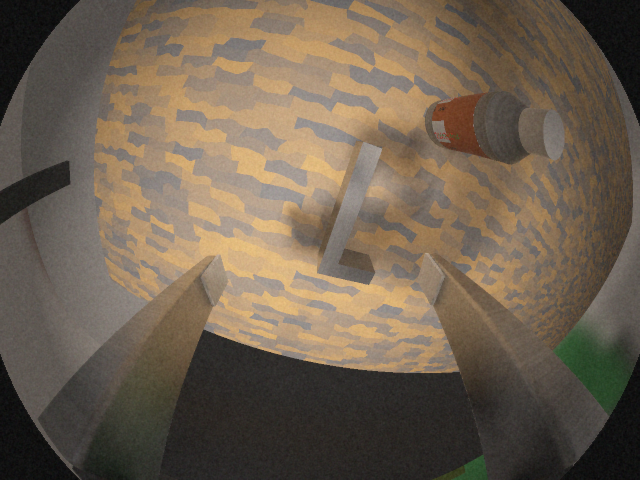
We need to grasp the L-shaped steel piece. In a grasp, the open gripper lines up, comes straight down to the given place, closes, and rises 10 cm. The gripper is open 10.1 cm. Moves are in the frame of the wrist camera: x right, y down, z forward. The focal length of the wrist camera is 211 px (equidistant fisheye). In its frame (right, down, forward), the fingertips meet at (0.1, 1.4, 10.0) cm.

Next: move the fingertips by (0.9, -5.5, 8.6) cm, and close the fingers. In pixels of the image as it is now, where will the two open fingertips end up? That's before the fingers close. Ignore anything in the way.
(275, 195) and (385, 195)

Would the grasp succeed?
Yes.

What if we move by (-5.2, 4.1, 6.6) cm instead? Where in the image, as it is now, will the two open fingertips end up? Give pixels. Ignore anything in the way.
(207, 301) and (319, 307)

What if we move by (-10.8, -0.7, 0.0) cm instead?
(109, 249) and (212, 252)

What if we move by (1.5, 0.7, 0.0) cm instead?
(251, 282) and (443, 278)

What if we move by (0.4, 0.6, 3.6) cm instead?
(253, 271) and (402, 269)

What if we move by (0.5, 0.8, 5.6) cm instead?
(262, 268) and (393, 267)

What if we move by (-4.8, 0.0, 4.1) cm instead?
(192, 259) and (325, 260)

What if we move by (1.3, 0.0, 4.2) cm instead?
(267, 261) and (410, 259)

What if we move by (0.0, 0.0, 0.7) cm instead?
(230, 266) and (415, 265)
